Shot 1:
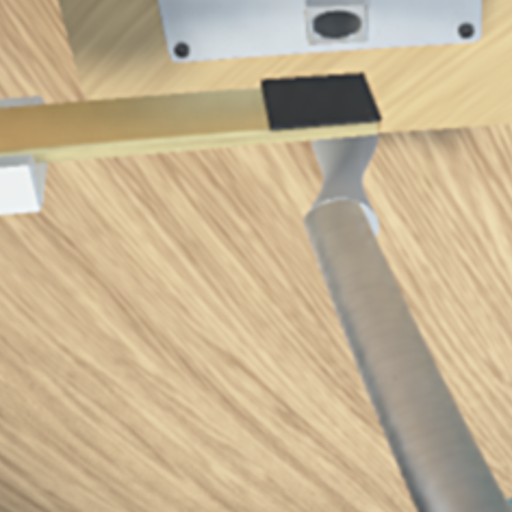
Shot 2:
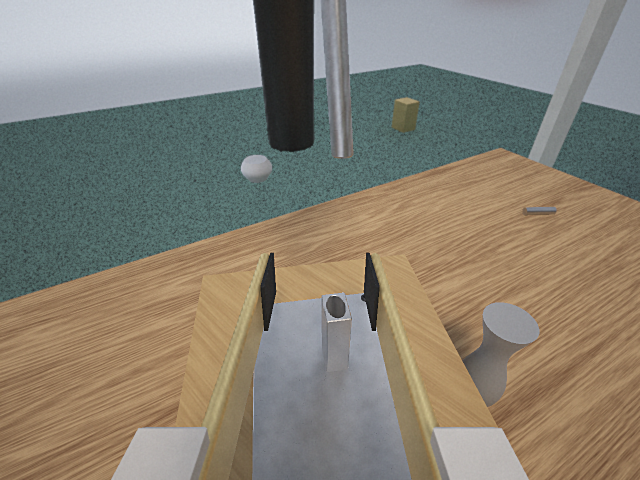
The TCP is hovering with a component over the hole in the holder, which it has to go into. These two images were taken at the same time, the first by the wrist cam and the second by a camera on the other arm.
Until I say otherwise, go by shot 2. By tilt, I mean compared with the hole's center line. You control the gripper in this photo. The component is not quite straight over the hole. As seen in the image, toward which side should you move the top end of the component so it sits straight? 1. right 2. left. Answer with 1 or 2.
1
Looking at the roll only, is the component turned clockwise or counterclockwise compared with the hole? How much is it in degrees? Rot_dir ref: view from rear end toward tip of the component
0°
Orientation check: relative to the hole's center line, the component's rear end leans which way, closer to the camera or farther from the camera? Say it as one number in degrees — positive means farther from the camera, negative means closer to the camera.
15
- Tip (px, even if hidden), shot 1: (331,214)
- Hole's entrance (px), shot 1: (336,25)
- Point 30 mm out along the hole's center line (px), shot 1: (331,83)
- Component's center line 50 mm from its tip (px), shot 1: (413,402)
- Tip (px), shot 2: (342,156)
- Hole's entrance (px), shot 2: (336,306)
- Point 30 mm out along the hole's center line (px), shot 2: (337,259)
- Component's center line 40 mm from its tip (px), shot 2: (334,22)
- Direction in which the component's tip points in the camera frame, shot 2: [0.09, 0.92, 0.38]
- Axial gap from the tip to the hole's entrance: 76 mm
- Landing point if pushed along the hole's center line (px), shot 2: (337,303)
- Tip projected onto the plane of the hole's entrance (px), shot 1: (342,28)
